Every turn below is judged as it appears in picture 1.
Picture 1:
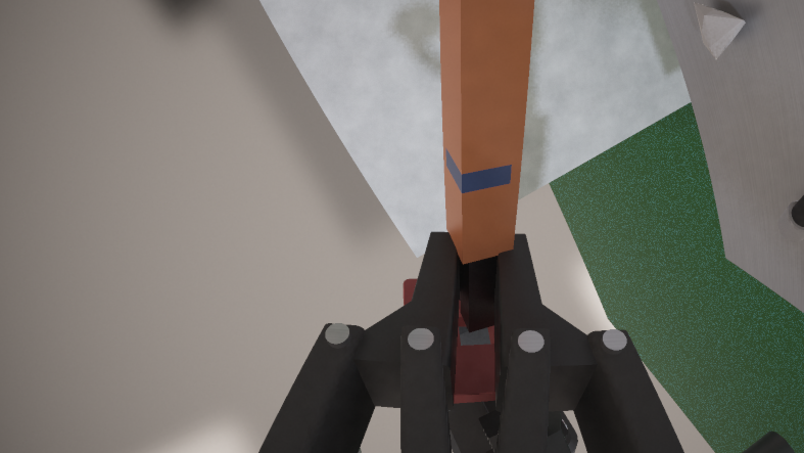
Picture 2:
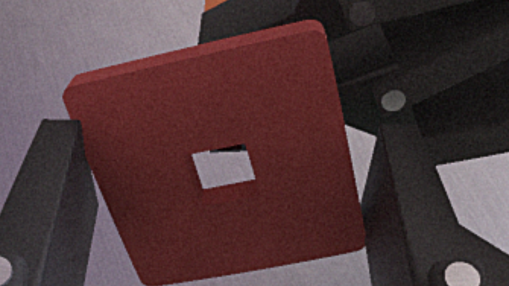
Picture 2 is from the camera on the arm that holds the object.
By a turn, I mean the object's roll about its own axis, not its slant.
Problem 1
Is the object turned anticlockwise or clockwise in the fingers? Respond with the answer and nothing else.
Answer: Clockwise
